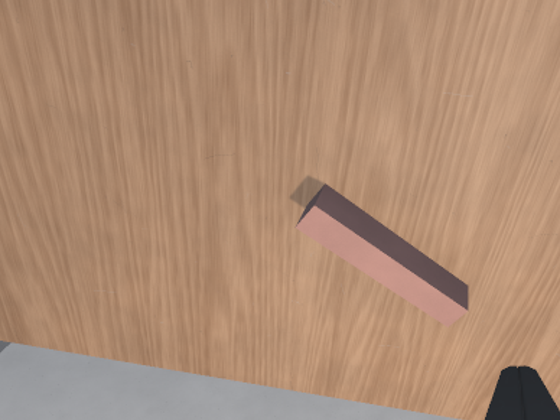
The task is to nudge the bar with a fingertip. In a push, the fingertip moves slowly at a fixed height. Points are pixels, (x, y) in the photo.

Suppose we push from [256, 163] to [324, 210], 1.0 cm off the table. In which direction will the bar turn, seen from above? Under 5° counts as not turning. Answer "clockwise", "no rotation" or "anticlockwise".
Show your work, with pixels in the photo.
In the photo, it goes mostly right.
The center of mass is at [390, 259].
The push's line passes through the center of mass.
Pushing right, through the center of mass, slides it with almost no turn.
Answer: no rotation
